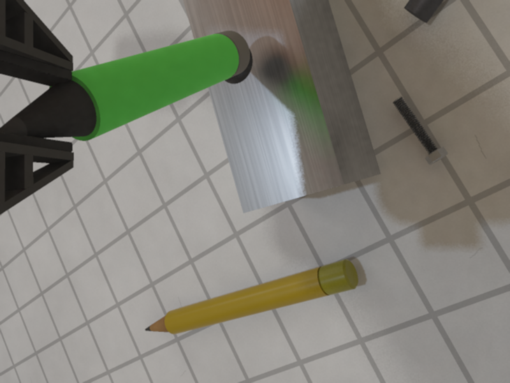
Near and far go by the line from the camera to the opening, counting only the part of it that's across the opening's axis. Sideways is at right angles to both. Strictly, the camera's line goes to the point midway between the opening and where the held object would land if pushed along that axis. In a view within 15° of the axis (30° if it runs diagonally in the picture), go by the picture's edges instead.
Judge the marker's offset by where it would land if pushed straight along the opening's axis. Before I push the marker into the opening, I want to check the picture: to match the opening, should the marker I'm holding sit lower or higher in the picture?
lower

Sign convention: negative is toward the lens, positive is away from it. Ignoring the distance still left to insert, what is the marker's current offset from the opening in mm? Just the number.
-8.4

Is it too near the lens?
Yes

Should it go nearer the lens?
No

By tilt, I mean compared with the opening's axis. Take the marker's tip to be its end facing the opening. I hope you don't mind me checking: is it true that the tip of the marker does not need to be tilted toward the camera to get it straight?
No

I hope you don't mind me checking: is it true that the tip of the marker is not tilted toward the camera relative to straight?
Yes

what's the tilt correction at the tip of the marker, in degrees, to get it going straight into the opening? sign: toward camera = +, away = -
+8°

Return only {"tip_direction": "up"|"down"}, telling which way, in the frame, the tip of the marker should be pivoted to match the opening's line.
{"tip_direction": "down"}
